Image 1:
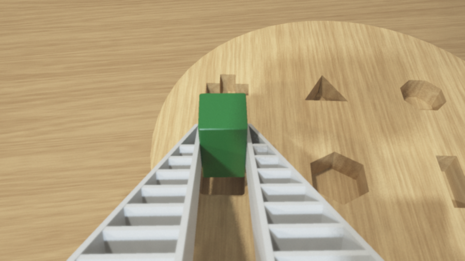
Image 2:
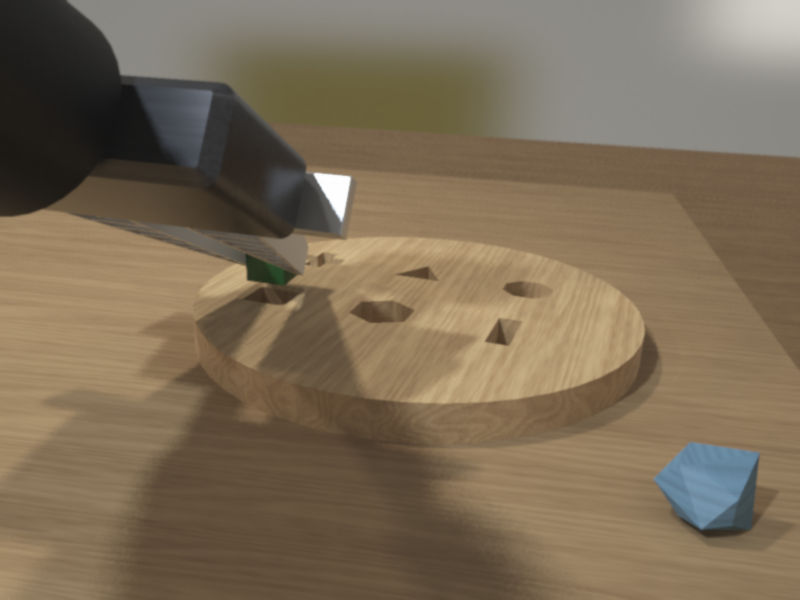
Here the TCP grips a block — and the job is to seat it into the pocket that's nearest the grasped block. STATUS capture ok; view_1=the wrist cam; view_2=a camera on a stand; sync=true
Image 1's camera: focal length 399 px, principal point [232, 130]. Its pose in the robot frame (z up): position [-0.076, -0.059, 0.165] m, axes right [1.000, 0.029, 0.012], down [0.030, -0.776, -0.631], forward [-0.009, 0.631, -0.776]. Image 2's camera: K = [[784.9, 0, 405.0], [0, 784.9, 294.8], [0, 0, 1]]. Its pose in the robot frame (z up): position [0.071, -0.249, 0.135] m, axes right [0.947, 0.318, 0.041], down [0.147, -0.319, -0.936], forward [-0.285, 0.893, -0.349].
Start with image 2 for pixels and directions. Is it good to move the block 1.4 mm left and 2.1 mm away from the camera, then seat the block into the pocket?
No. That move goes the wrong way. Roll the block 2.9° clockwise, as seen from its top. Shift the block 1.4 mm left and 2.1 mm toward the camera. Then slide it straight in.

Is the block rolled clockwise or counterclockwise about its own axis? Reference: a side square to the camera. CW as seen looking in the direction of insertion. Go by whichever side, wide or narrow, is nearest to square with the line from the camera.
Clockwise
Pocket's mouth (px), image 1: [222, 173]
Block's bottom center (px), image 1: [223, 160]
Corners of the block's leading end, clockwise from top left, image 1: [203, 143], [243, 143], [245, 177], [202, 177]
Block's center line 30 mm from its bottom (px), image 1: [222, 115]
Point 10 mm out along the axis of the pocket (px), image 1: [222, 160]
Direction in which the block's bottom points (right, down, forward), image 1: [-0.01, 0.62, 0.79]
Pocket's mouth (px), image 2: [271, 293]
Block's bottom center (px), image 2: [274, 276]
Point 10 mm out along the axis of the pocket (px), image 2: [270, 271]
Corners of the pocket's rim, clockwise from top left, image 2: [239, 297], [261, 282], [302, 289], [281, 304]
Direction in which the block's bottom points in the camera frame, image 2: [-0.03, 0.93, 0.36]
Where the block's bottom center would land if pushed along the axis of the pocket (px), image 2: [274, 291]
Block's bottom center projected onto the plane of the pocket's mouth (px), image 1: [223, 168]
